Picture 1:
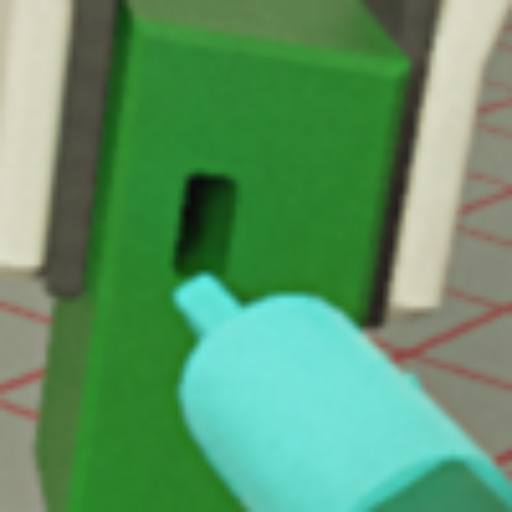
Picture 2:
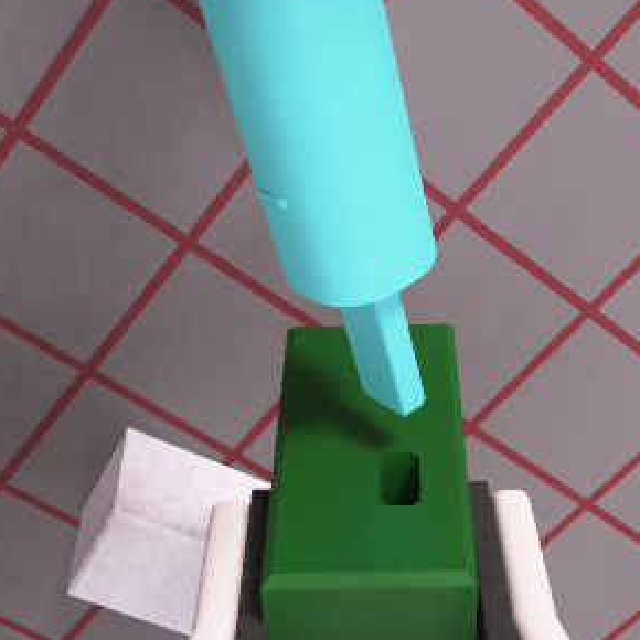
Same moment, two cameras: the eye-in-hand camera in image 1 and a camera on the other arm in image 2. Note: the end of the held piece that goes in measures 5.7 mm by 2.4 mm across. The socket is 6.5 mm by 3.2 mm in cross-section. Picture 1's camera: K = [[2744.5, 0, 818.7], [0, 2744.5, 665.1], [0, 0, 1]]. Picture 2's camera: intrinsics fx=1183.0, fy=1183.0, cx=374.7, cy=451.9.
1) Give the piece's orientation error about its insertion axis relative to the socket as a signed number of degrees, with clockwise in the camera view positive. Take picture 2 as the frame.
-38°

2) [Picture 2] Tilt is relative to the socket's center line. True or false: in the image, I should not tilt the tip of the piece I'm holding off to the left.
False

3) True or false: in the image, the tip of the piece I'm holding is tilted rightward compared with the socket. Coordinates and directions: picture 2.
True

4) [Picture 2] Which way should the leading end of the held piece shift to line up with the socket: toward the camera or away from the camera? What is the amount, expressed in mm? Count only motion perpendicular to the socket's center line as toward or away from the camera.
toward, 3.9 mm

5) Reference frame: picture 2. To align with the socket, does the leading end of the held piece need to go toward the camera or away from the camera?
toward

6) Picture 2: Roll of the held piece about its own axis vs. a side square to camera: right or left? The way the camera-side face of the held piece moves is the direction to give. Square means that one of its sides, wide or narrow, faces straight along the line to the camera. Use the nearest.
right

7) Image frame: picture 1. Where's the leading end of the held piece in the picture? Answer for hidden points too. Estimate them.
(211, 319)

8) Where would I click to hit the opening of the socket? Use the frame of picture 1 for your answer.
(205, 227)

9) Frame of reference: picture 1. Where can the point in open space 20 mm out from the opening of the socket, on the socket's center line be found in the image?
(253, 338)

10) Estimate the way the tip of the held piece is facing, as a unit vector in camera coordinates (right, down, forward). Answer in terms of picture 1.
[-0.48, -0.44, 0.76]

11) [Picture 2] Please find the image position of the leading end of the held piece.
(394, 398)

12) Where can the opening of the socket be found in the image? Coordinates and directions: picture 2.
(399, 478)

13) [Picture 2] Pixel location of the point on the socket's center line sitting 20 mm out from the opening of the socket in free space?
(395, 257)

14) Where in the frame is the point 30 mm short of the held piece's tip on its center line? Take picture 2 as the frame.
(297, 28)

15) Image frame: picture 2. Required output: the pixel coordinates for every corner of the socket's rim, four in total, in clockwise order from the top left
(379, 453), (418, 452), (421, 505), (380, 505)

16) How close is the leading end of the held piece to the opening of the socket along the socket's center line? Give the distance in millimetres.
5.0 mm

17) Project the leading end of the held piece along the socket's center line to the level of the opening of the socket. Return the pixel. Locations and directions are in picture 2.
(395, 447)

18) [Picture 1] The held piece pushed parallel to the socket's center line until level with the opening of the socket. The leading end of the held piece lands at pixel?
(200, 292)
